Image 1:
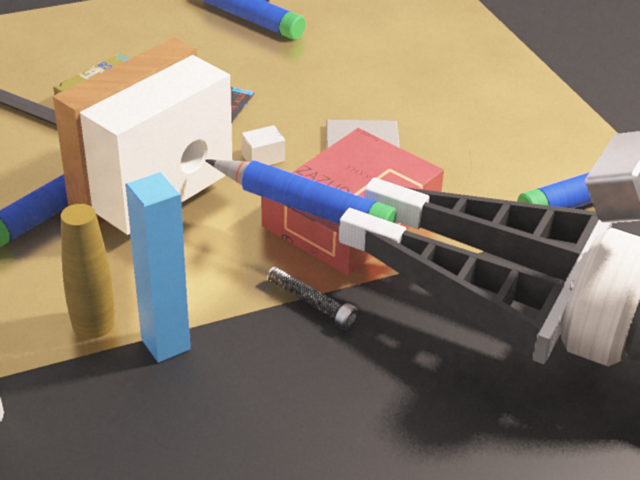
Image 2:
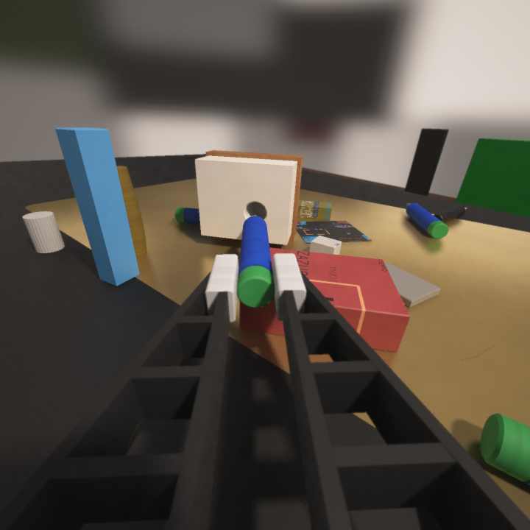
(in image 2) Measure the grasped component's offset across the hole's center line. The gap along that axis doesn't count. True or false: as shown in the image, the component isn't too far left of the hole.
True
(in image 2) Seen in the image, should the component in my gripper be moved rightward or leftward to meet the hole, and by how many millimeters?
Leftward, 1.4 mm
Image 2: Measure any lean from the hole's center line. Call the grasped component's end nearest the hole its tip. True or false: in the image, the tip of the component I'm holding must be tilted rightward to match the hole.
True
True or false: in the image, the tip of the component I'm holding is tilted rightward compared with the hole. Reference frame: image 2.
False
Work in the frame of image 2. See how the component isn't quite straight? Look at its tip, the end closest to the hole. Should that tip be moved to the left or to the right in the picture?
Right
